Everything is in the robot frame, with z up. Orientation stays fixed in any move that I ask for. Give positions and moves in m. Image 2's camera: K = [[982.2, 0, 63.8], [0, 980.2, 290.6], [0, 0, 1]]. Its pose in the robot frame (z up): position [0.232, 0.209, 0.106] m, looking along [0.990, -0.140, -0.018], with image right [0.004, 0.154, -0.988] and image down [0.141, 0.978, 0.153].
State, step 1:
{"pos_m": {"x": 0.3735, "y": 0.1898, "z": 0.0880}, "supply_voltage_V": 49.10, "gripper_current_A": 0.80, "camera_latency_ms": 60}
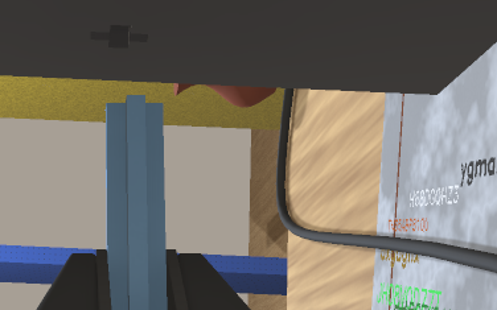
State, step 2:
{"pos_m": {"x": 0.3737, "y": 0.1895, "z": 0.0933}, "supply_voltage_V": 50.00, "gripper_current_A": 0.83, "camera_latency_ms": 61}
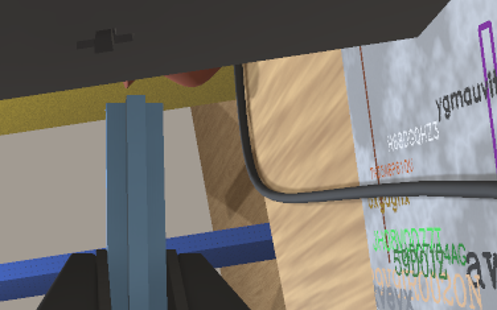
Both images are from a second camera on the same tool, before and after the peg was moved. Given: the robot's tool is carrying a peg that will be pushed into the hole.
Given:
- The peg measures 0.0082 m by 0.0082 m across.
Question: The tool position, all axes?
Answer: {"x": 0.3737, "y": 0.1895, "z": 0.0933}
